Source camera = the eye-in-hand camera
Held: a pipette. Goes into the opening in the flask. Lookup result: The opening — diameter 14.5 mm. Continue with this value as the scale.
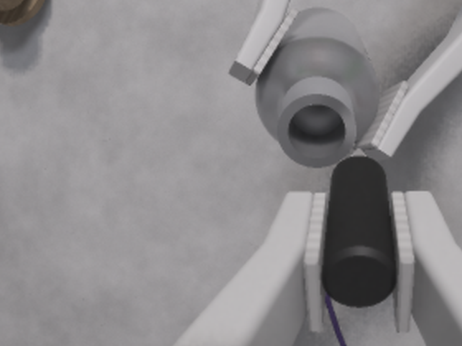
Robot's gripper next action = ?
Swing the pipette's rear end 4° to the right, pivoting on its tip. Shift the pipette 10 mm to the left and 6 mm toward the viewer. Then push it straight in.
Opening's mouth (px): (316, 131)
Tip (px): (358, 151)
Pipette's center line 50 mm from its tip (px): (359, 264)
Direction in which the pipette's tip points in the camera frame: [0.02, -0.51, 0.86]
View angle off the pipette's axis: 22°
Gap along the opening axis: 1 mm
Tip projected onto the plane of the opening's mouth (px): (358, 149)
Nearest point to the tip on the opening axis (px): (316, 133)
